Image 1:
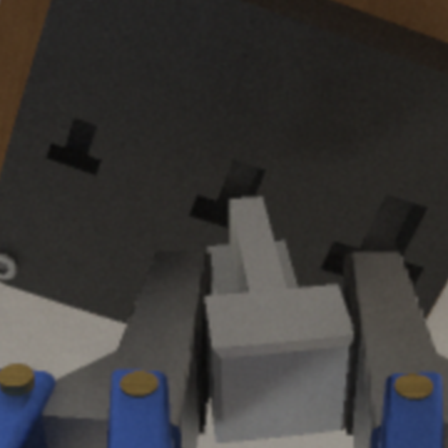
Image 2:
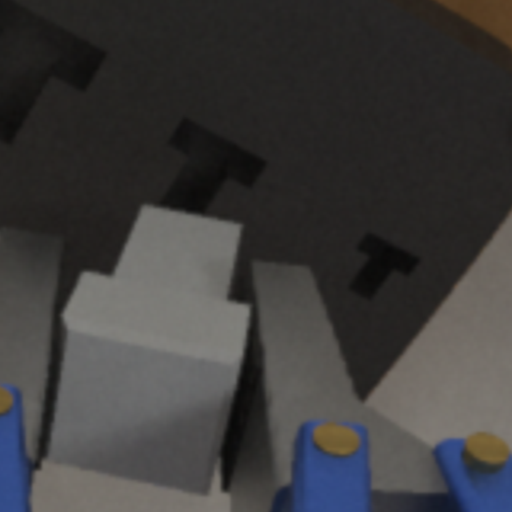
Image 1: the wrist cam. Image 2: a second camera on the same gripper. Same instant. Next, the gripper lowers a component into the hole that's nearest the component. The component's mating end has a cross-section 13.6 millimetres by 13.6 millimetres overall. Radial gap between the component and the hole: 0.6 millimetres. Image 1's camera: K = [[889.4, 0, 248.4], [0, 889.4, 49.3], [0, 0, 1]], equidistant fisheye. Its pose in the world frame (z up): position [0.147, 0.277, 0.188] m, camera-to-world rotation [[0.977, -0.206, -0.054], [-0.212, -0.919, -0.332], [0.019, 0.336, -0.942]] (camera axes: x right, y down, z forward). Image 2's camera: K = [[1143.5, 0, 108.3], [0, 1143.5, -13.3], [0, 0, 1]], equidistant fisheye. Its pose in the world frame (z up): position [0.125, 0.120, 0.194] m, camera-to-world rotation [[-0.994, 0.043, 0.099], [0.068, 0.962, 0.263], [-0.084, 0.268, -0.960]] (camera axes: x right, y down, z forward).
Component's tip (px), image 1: (246,229)
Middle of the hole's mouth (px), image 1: (236,196)
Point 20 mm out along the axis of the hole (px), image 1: (237,251)
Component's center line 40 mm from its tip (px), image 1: (282,391)
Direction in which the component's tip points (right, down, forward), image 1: [-0.13, -0.39, 0.91]
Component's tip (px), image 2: (184,258)
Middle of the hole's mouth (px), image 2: (201,178)
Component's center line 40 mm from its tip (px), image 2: (137,409)
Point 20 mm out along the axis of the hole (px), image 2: (199,240)
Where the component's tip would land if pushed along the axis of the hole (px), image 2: (187,198)
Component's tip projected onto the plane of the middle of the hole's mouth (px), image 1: (244,179)

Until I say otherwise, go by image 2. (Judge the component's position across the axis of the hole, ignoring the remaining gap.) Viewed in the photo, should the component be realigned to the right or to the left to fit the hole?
Right

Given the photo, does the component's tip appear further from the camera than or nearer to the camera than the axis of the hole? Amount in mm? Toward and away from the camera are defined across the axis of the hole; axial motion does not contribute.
Further, 3.6 mm

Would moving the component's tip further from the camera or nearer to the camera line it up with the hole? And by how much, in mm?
Nearer, 3.6 mm

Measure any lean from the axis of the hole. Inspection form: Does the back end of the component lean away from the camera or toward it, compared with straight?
The back end leans 5° toward the camera.

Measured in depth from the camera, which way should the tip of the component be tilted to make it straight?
Toward the camera

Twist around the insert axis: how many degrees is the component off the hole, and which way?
21°, counterclockwise

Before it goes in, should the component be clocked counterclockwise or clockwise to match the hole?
clockwise

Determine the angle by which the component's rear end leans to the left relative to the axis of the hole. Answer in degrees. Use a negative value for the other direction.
6

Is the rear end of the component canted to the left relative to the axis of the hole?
Yes
